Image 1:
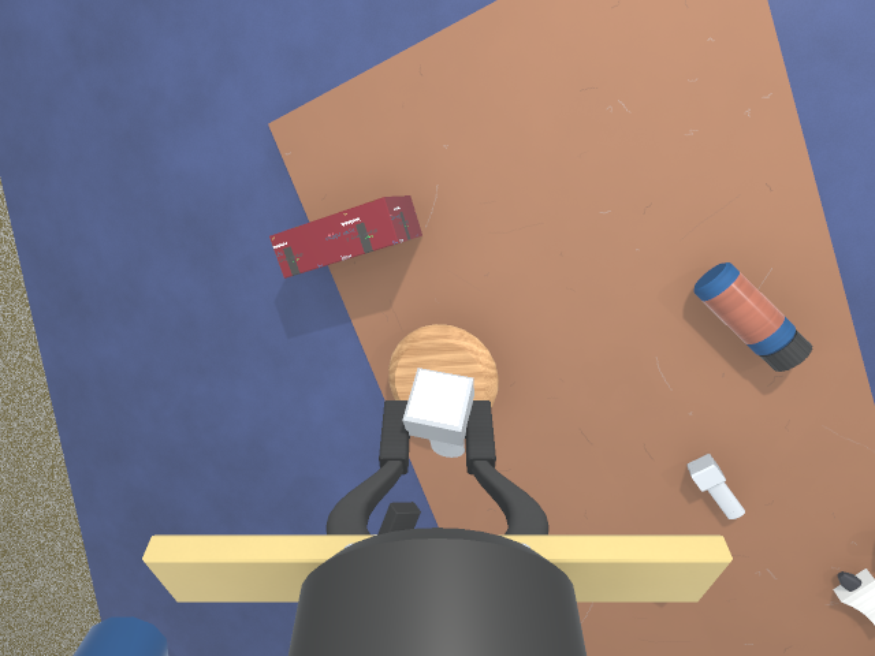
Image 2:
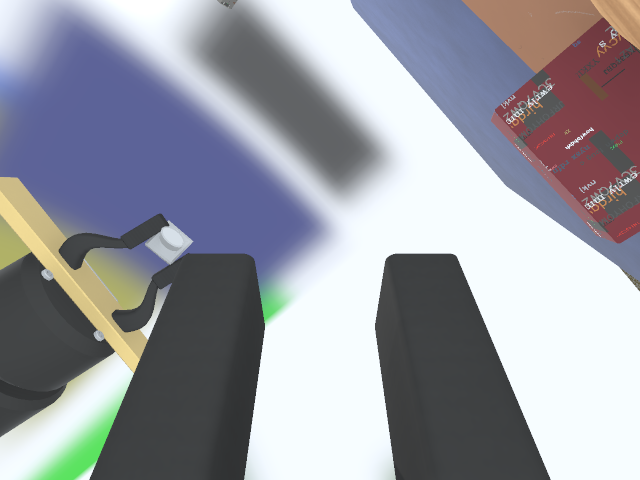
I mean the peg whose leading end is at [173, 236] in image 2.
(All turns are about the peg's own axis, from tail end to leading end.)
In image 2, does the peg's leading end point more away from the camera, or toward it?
Toward
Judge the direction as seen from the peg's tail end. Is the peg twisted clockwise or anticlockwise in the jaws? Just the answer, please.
Clockwise
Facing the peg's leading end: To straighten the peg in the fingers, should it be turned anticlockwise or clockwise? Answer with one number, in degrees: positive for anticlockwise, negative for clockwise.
-13.7
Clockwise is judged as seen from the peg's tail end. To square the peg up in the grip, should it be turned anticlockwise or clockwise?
Anticlockwise
